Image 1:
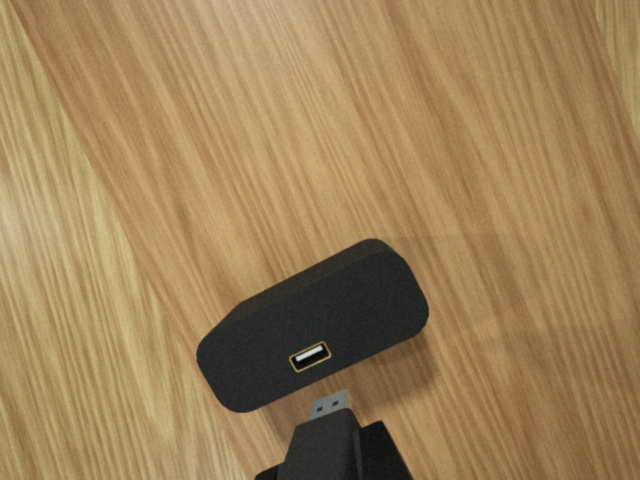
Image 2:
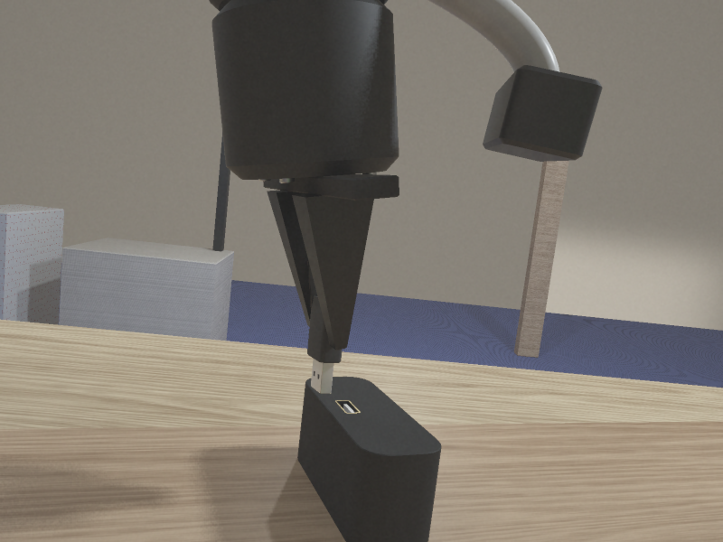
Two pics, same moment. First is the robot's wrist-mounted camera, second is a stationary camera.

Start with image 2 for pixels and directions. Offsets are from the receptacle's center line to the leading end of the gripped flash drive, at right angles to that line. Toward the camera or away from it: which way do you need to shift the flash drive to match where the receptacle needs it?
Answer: Away

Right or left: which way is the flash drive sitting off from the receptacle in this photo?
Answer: left

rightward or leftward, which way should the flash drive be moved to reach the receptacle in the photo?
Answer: rightward

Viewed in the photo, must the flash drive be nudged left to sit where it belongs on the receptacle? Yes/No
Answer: No

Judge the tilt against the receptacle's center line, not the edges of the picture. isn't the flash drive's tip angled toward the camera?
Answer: yes

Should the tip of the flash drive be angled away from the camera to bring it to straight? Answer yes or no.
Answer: yes

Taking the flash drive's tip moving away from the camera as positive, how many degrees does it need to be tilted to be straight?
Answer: 6.2°
